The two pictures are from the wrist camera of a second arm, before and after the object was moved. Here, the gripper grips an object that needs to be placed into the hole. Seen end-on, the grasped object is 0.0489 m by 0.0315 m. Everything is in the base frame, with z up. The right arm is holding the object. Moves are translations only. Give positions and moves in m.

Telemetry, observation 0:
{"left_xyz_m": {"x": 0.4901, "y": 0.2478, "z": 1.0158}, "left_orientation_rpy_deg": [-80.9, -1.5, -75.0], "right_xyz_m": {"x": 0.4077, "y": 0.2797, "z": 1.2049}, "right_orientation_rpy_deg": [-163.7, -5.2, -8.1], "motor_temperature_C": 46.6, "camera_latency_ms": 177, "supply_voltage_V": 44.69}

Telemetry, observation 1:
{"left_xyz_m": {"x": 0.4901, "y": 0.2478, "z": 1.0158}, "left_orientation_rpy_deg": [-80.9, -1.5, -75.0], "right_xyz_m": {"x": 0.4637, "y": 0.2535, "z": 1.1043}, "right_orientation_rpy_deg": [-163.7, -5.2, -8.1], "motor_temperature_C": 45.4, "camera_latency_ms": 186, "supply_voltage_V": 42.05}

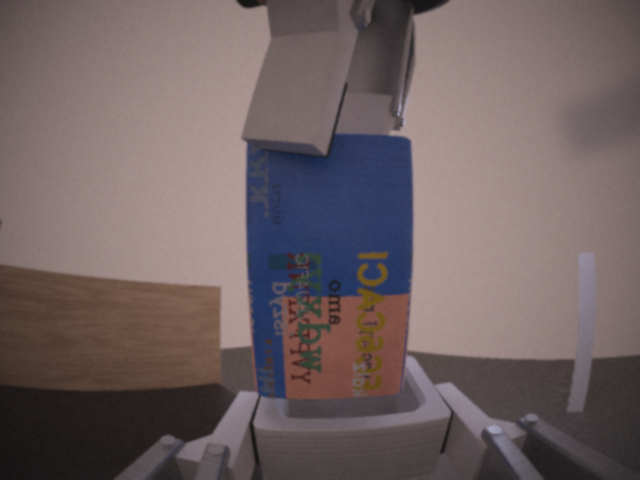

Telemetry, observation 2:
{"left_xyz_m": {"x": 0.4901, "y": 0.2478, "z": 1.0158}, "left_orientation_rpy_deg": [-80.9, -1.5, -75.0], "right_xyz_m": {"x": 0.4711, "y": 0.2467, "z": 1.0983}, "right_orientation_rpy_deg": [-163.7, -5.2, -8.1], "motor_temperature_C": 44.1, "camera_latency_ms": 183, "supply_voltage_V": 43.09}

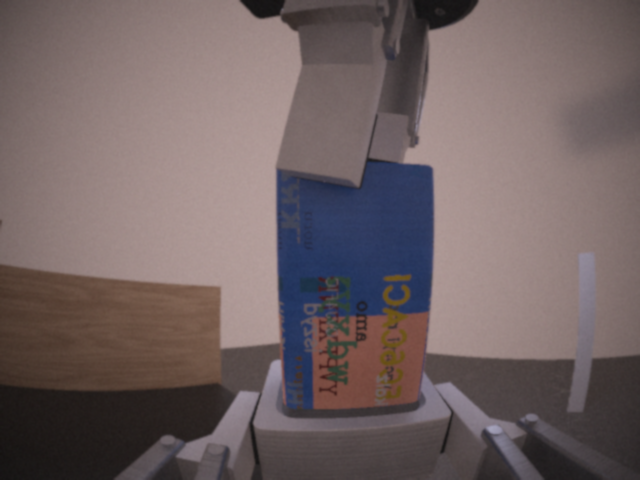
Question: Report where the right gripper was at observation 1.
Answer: {"x": 0.4637, "y": 0.2535, "z": 1.1043}
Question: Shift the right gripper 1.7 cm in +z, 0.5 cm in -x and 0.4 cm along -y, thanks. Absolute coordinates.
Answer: {"x": 0.4661, "y": 0.2427, "z": 1.1153}
